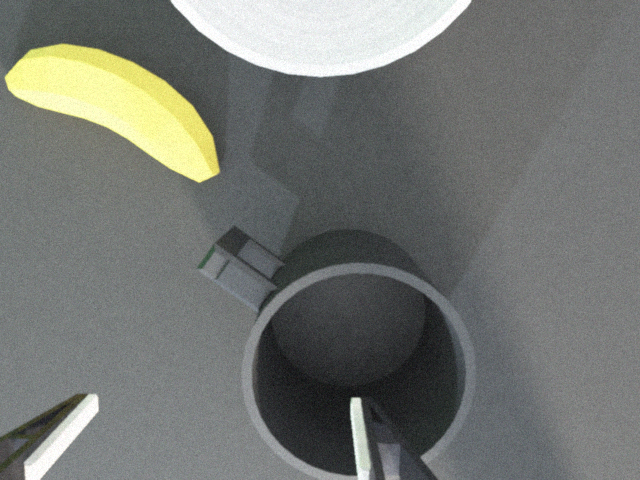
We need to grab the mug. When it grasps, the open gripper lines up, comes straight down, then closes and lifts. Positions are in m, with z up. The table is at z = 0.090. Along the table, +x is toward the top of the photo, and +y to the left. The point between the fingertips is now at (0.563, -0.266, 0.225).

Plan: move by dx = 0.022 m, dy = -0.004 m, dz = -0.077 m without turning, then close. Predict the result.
A finger hits the mug on the way in.
